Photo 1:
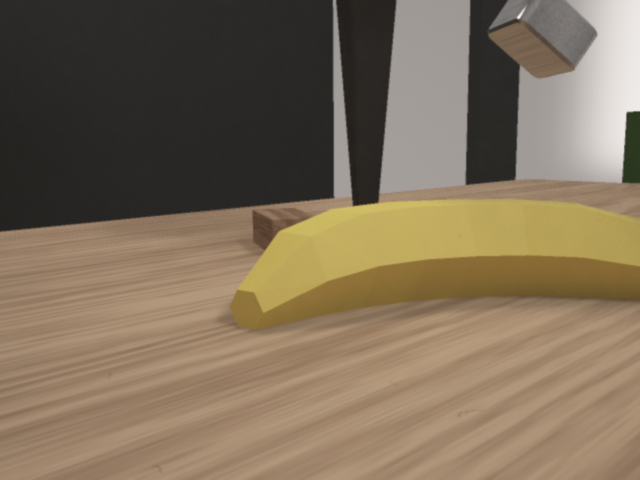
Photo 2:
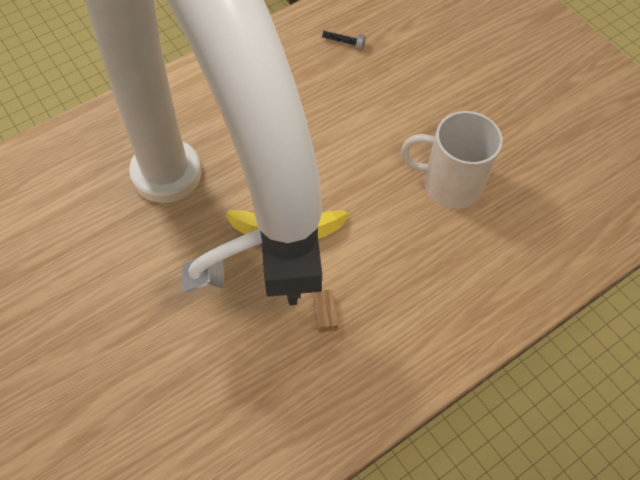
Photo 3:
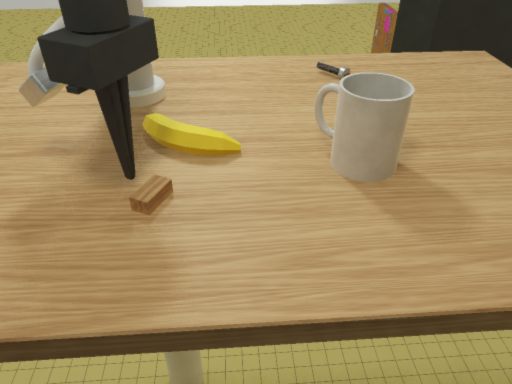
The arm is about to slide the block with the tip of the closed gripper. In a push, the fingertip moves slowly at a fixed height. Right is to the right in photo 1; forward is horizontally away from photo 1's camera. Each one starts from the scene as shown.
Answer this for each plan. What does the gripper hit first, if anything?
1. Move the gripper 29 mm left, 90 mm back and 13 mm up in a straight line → Nothing
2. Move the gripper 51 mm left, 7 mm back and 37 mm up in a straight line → Nothing
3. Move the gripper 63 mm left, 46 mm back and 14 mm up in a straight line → The block
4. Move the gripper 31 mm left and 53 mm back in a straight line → Nothing
